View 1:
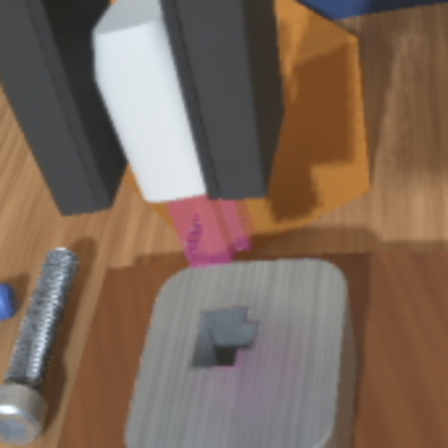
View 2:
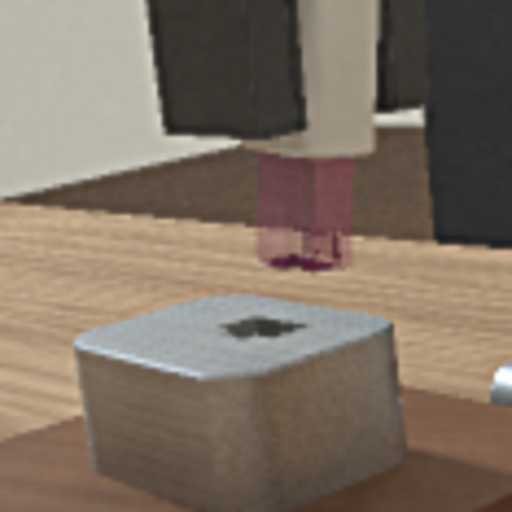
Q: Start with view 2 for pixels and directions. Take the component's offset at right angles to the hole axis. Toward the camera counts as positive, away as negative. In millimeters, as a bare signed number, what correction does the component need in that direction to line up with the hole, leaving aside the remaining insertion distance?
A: -8.7
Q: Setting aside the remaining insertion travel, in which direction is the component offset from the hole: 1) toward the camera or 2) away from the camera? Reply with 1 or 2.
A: 1
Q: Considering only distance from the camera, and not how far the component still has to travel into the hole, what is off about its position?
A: It is too close to the camera
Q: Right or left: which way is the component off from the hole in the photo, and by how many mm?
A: Right, 6.4 mm
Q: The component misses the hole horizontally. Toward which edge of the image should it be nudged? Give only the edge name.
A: left
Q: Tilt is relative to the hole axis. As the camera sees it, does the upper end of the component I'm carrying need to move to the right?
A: No
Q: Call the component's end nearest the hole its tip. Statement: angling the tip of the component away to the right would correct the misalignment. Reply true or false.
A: true
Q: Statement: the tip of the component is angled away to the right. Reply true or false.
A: false
